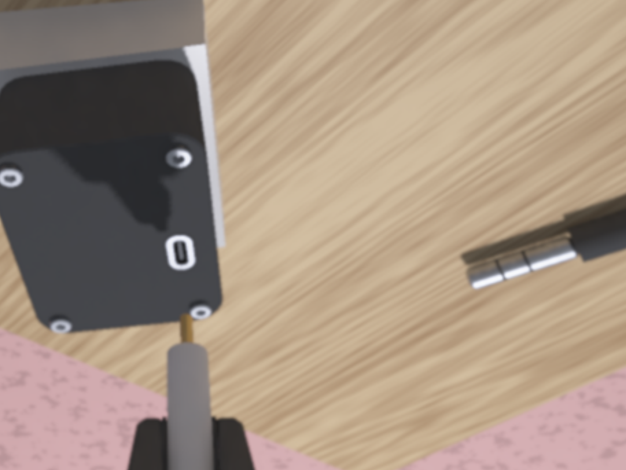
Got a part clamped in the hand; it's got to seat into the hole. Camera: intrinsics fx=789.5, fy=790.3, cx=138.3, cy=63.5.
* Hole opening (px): [180, 252]
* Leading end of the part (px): [186, 325]
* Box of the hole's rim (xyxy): [171, 239, 189, 265]
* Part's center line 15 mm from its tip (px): [188, 398]
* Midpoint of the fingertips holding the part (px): [189, 424]
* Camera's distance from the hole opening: 17.5 cm
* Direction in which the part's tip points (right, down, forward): [0.02, -0.63, 0.78]
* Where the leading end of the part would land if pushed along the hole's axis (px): [180, 250]

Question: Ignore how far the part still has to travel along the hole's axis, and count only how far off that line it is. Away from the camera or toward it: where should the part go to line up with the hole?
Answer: Away from it

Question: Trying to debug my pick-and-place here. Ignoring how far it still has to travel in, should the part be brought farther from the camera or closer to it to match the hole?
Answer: Farther

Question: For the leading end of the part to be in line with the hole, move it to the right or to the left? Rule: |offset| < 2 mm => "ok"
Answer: ok

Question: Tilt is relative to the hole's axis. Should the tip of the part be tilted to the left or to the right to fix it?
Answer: The tip should be tilted to the left.
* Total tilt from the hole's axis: 3°
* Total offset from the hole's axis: 0.8 mm
